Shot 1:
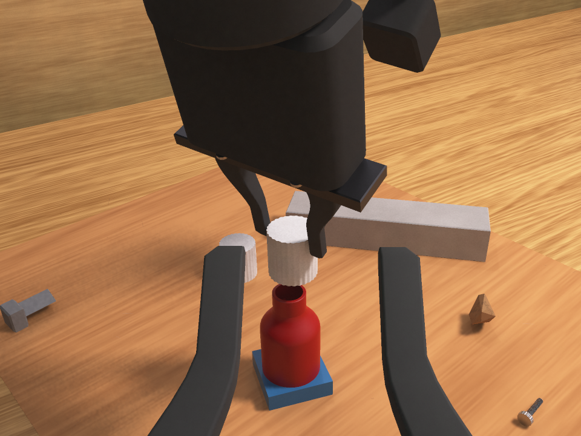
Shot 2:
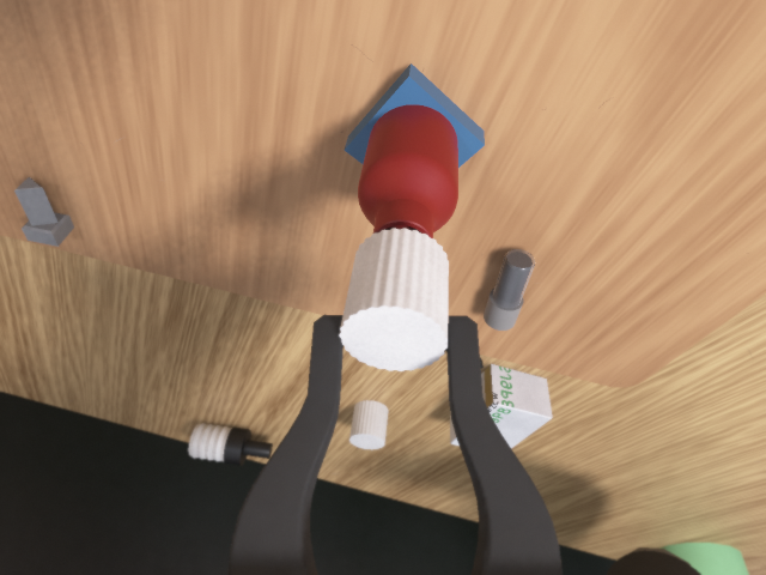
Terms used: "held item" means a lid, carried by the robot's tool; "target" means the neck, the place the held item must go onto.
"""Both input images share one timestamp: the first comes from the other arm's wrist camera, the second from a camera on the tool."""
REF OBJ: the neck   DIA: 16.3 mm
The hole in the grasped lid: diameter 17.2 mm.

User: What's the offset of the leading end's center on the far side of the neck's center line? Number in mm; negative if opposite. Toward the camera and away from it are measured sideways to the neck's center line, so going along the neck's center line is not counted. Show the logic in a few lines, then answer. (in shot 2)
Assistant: Shot 2: leading end at (401, 264), neck at (402, 244)
Shot 1: leading end at (293, 271), neck at (289, 291)
Let g be the gap along the axis, d the offset away from shot 2's camera, and s the offset to the right in shot 2
s ≈ 0.4 mm
In shot 2 it looks 4.8 mm out along the axis: 0.67 g + 0.74 d = 4.8
In shot 1 it looks 9.5 mm out along the axis: 0.78 g - 0.49 d - 0.38 s = 9.5
Solving: g = 10.5 mm, d = -3.0 mm
Final answer: -3.0

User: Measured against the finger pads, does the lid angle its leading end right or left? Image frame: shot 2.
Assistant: Right

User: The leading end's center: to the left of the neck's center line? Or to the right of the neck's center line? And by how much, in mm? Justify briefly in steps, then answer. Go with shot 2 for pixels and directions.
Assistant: Leading end at (401, 264), neck at (402, 244)
Gap along the axis ≈ 10.4 mm
Pushed straight on, it lands at (404, 236)
Its miss has a component of 1.5 px right
Scale that way ≈ 3.8 px/mm
Offset = 1.5 / 3.8 = 0.4 mm
Final answer: Right, 0.4 mm
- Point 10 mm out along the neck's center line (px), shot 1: (288, 274)
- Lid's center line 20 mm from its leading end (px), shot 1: (292, 235)
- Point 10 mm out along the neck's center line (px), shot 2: (399, 271)
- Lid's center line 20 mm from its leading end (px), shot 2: (394, 328)
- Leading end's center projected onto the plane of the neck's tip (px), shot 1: (293, 288)

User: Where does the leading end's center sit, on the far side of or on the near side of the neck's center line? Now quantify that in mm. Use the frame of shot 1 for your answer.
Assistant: Far side, 2.2 mm

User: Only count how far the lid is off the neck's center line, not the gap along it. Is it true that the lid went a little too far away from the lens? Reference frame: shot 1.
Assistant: Yes
